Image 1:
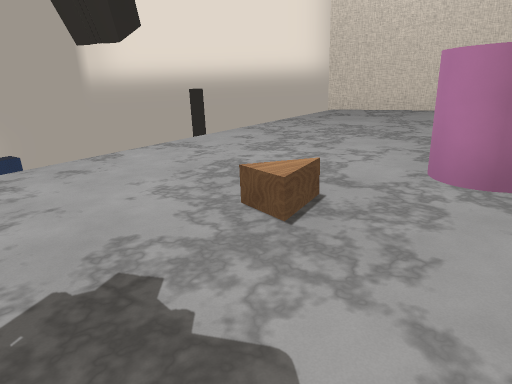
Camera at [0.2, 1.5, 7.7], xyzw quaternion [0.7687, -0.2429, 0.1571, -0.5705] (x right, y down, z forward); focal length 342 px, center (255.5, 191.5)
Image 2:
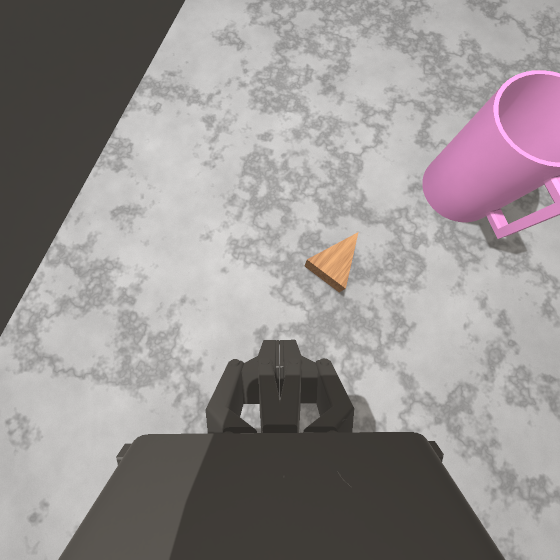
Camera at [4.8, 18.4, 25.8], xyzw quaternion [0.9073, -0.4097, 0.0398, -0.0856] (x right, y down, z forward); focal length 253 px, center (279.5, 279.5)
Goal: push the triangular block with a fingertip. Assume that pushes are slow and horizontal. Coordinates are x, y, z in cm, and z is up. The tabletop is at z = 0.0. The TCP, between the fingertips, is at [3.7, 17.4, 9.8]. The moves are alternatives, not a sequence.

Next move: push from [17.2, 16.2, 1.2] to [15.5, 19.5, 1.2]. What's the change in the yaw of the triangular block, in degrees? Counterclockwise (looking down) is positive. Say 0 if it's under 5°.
16

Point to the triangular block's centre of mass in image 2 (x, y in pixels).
[334, 263]

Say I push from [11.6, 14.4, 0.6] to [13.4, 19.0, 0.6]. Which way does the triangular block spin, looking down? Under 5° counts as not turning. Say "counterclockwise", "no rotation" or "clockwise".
clockwise

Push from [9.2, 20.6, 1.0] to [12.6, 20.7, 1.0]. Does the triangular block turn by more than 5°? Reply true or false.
true
